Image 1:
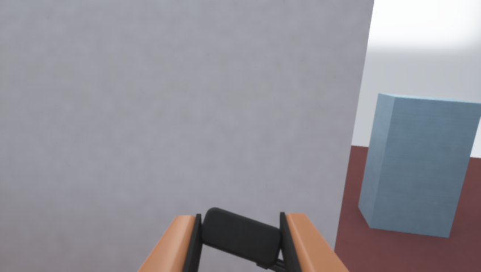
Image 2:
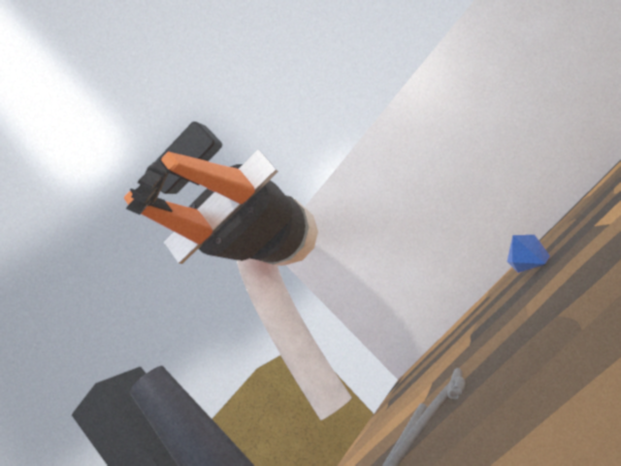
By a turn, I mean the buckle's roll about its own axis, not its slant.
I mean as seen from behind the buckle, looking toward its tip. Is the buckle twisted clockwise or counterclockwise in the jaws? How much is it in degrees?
Clockwise, 19°
